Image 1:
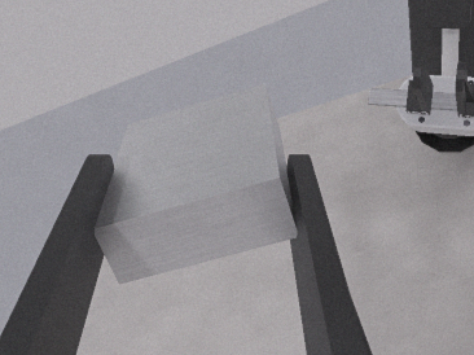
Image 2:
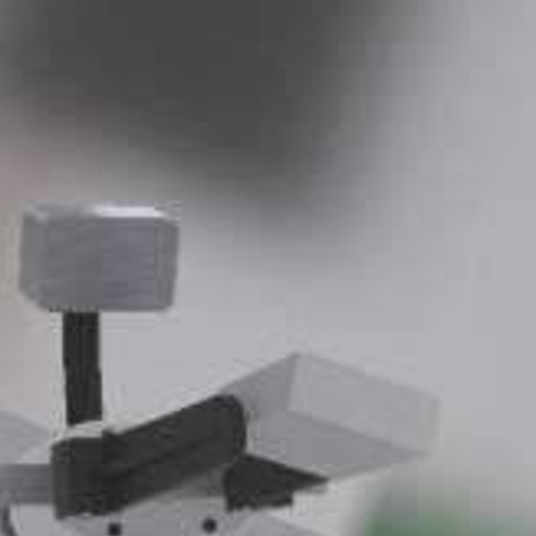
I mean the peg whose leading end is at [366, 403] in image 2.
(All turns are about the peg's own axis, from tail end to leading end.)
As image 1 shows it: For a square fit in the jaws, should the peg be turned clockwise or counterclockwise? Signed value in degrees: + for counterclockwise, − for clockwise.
-17.9
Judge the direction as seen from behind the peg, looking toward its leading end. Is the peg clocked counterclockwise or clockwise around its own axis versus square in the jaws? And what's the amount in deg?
counterclockwise, 17.9 degrees
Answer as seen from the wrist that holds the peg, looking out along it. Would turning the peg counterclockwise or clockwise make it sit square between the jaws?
clockwise
